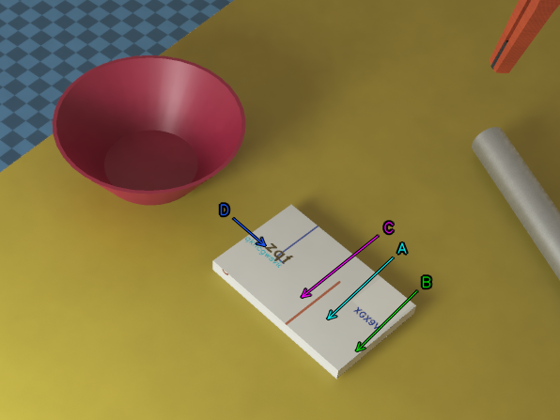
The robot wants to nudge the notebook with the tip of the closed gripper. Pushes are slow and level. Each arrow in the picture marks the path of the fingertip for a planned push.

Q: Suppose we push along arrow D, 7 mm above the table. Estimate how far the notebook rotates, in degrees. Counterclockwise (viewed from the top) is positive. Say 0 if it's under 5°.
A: 0
